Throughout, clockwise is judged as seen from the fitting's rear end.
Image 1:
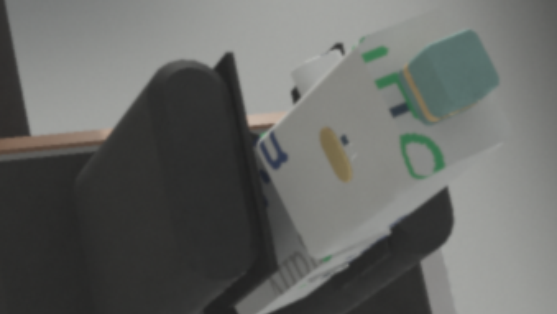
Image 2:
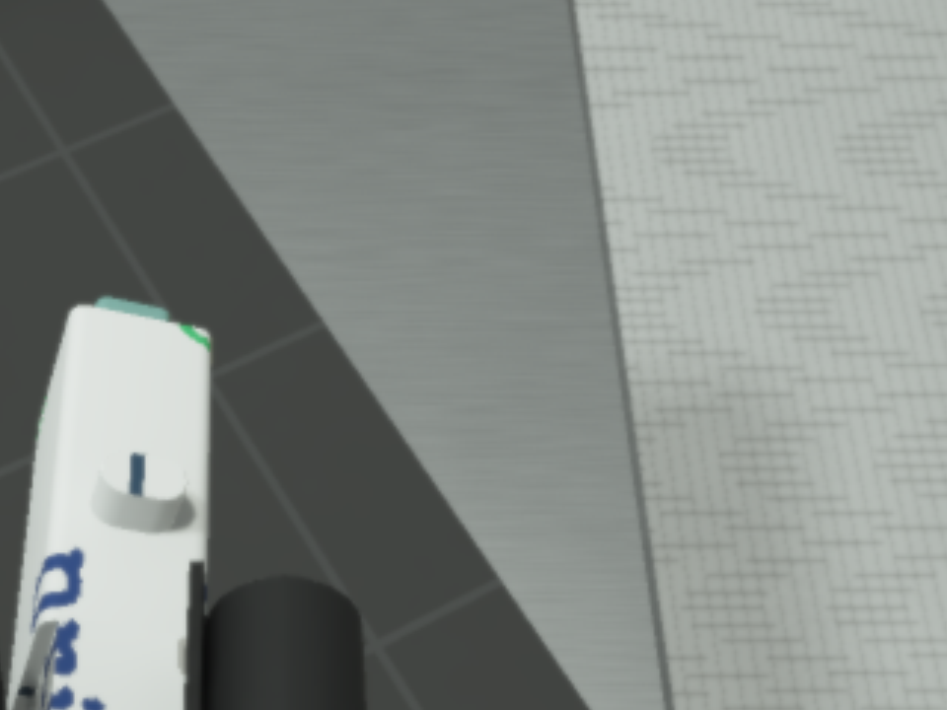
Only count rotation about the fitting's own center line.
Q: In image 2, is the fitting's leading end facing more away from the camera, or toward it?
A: away

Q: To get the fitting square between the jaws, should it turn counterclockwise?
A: yes
